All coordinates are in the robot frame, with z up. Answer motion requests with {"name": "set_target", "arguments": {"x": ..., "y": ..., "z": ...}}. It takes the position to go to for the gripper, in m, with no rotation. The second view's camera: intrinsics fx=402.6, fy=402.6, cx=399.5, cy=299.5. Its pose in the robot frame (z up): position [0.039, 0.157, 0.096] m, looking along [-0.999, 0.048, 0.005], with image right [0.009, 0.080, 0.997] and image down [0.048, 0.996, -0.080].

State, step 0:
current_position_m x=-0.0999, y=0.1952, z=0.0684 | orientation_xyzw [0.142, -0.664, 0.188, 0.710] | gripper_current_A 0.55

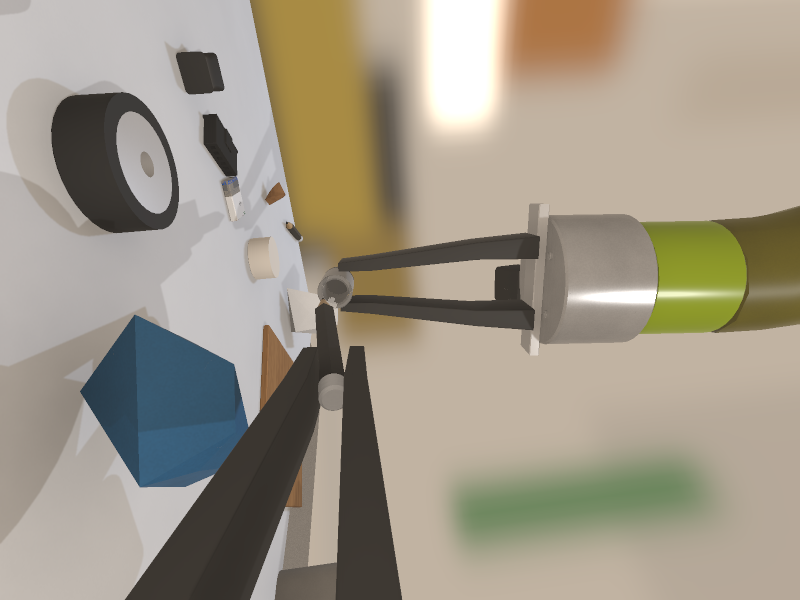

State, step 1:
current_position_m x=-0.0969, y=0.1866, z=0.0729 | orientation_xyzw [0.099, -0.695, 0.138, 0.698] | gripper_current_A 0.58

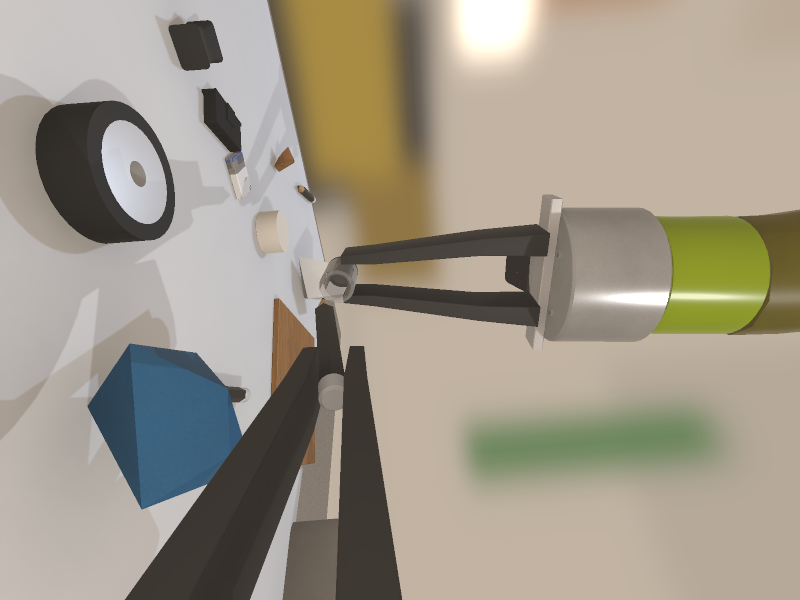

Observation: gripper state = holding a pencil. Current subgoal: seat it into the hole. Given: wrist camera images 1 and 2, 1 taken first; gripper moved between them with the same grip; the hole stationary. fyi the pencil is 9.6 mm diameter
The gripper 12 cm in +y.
{"name": "set_target", "arguments": {"x": -0.0969, "y": 0.3066, "z": 0.0729}}

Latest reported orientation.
[0.099, -0.695, 0.138, 0.698]
